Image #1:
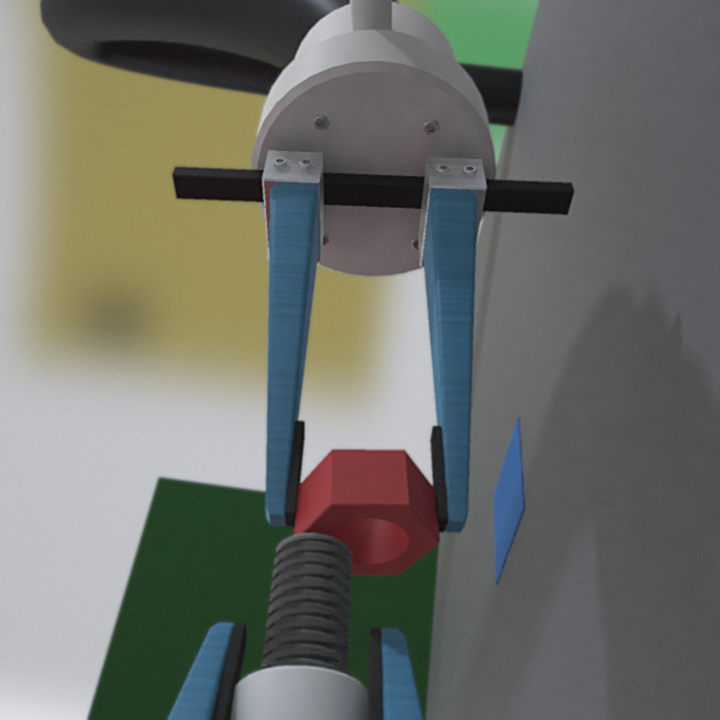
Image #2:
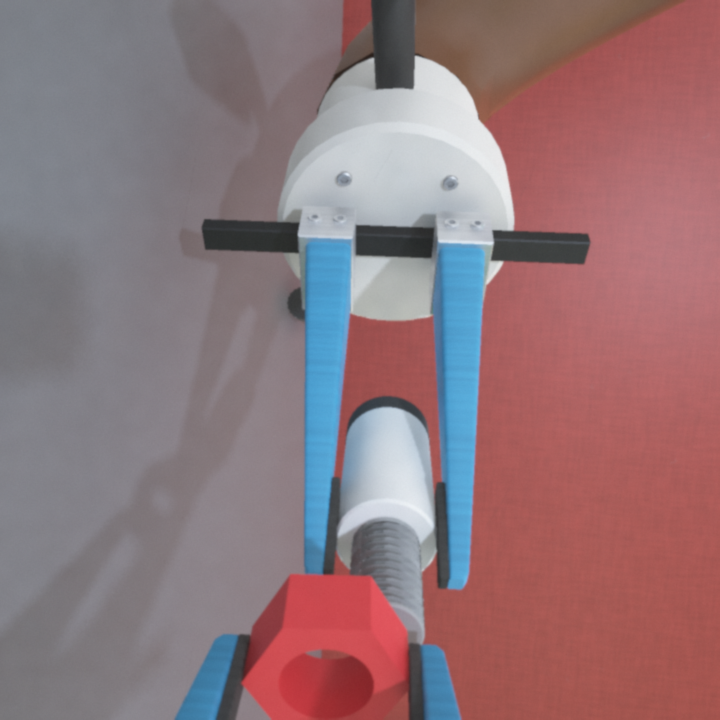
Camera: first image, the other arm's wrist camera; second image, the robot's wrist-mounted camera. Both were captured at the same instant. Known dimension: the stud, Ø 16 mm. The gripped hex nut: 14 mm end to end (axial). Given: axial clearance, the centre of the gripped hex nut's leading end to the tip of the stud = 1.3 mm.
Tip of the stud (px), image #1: (314,552)
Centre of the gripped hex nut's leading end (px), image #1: (367,542)
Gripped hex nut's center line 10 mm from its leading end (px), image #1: (366,501)
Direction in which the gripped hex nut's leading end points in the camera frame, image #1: [0.01, 0.68, -0.73]
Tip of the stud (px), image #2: (385,635)
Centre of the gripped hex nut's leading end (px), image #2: (329,626)
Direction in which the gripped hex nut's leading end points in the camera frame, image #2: [0.01, -0.40, 0.91]
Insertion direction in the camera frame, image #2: [0.04, -0.40, 0.91]
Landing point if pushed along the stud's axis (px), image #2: (330,622)
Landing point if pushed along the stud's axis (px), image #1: (367,547)
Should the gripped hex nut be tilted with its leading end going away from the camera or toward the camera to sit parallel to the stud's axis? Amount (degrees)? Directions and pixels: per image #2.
0 deg
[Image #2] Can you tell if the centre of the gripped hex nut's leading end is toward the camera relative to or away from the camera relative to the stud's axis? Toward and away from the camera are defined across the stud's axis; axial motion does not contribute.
Toward
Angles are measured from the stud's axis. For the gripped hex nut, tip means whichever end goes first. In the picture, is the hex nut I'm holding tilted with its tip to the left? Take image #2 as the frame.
Yes
